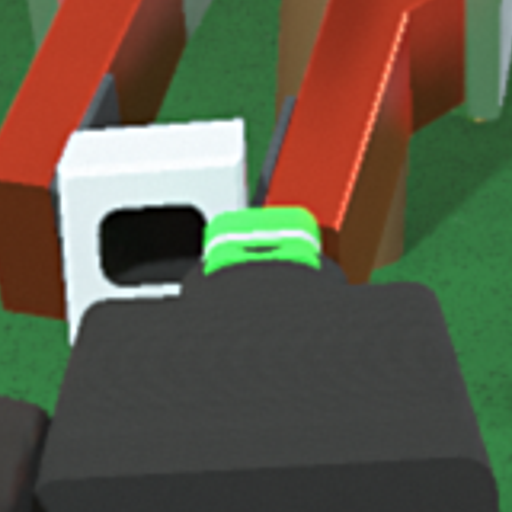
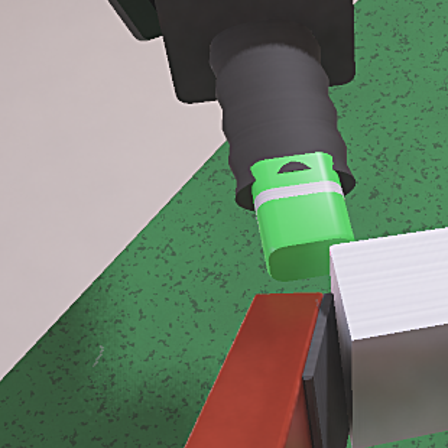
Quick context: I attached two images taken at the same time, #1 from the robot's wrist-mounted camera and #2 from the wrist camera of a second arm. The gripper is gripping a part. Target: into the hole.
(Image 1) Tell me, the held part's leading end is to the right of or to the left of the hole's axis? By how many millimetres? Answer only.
13 mm right

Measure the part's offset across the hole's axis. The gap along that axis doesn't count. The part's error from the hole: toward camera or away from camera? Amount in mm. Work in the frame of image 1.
Toward camera, 2 mm.

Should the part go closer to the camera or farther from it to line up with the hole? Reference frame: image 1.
Farther

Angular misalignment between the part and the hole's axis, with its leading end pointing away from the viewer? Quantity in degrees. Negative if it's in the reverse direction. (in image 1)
0
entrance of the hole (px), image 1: [153, 245]
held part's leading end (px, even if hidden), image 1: [262, 247]
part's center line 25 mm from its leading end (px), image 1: [264, 336]
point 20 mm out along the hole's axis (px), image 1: [141, 312]
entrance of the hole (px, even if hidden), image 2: [405, 269]
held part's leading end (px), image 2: [312, 260]
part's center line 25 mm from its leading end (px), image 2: [283, 132]
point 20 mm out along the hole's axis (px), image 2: [376, 166]
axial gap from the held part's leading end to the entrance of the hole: 4 mm
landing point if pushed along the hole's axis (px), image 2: [317, 282]
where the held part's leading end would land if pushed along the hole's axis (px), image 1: [262, 234]
